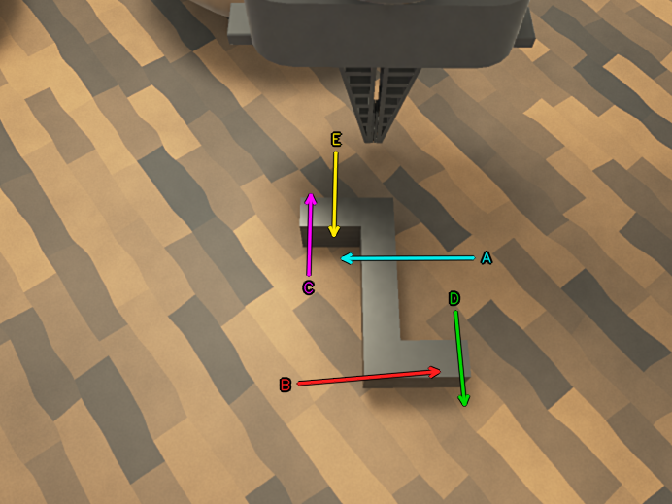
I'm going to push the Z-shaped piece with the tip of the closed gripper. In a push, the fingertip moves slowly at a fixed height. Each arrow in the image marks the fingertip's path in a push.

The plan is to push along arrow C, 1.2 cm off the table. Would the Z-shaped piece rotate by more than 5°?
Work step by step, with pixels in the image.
The push goes from (308, 274) to (310, 195).
In the image, it goes mostly up.
The center of mass is at (378, 289).
The push's line passes left of the center of mass.
Pushing up, left of the center of mass, turns it clockwise.
Answer: Yes
